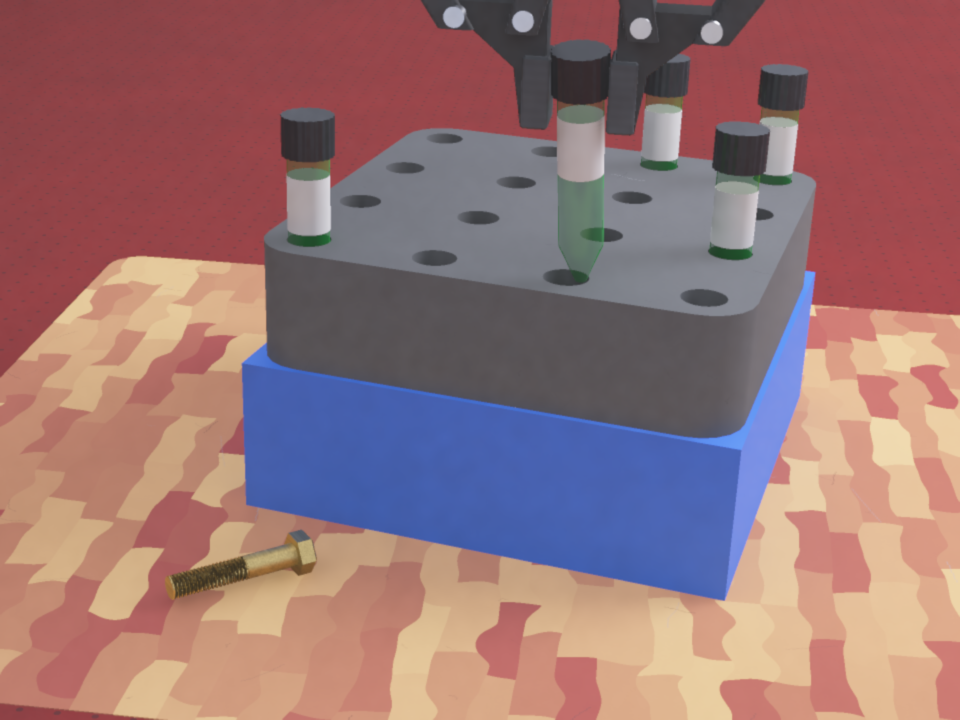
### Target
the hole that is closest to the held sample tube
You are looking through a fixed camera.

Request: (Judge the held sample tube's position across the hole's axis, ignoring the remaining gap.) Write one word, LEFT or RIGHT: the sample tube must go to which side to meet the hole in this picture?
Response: LEFT
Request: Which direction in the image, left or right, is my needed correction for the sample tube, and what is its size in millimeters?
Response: Left, 3.5 mm
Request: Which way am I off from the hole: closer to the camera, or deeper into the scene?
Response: Closer to the camera.
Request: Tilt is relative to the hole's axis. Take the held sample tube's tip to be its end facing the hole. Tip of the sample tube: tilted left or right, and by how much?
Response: Right by 3.1°
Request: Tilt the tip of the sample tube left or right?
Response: Left
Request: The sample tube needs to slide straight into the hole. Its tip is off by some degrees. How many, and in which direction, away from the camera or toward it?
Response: 8.2 degrees, away from the camera.
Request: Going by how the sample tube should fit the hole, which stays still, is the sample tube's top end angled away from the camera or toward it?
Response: The top end is angled 8.2 degrees toward the camera.
